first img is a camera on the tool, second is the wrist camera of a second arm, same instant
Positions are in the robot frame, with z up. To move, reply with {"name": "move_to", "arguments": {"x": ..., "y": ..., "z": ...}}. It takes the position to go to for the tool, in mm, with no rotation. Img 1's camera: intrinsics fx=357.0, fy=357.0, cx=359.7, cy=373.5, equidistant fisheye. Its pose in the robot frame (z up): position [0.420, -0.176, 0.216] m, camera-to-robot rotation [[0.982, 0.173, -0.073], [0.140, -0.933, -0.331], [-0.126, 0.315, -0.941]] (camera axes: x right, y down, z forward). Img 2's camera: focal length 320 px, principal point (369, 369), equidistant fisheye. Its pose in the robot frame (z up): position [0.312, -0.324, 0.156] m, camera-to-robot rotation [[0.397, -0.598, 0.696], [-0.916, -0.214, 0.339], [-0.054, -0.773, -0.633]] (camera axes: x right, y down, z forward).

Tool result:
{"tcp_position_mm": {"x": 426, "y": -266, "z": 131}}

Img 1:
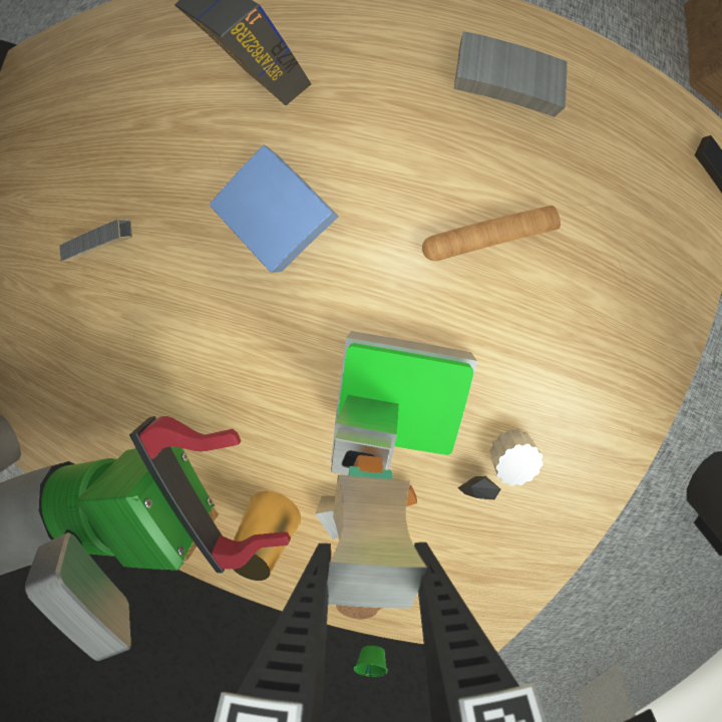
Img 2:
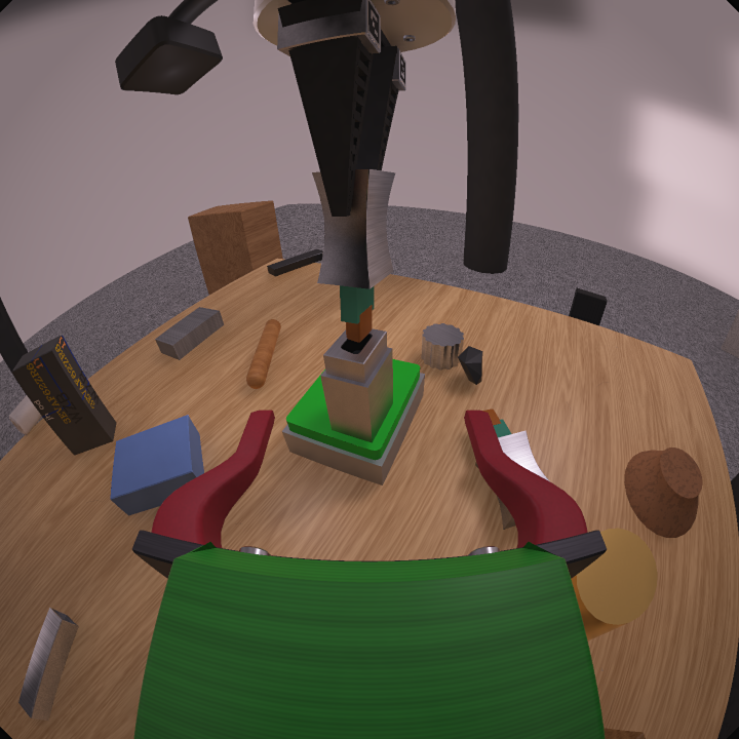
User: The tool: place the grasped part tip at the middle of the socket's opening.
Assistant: {"name": "move_to", "arguments": {"x": 422, "y": -267, "z": 130}}
